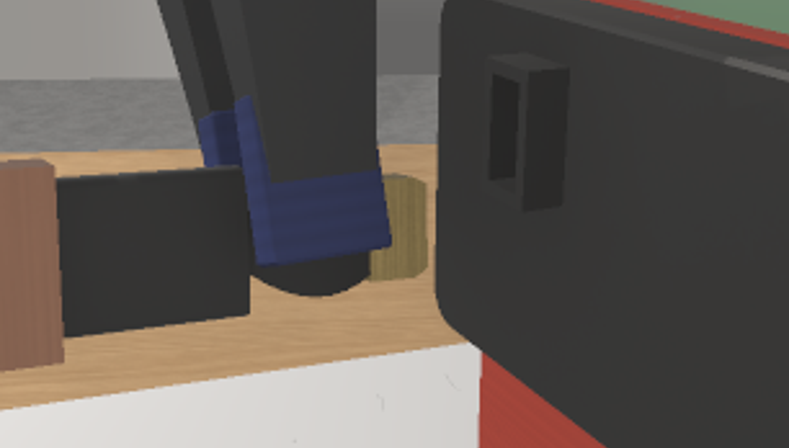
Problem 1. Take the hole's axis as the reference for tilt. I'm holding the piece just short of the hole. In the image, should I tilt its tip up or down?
Up
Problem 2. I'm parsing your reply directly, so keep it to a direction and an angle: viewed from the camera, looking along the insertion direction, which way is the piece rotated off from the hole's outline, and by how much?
counterclockwise 10°
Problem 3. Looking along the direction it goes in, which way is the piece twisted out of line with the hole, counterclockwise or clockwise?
It's twisted 10° counterclockwise out of line.
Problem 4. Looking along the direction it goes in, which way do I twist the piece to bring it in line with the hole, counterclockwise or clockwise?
Twist it 10° clockwise.
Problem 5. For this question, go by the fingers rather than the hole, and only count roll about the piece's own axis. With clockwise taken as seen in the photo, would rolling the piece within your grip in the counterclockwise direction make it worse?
No
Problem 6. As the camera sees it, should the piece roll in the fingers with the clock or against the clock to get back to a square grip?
against the clock
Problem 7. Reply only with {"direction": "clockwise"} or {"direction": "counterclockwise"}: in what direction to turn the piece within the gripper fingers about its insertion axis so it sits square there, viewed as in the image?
{"direction": "counterclockwise"}
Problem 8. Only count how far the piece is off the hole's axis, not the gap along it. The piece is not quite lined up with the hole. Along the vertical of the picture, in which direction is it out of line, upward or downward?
Downward
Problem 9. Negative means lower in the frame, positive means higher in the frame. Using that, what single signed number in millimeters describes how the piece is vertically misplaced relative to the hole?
-11 mm
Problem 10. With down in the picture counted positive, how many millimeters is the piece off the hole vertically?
11 mm
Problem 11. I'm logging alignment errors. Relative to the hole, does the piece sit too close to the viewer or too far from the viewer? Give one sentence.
It sits too far from the viewer.
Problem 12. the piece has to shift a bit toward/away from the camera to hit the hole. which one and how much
toward, 24 mm
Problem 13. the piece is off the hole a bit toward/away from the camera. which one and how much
away, 24 mm
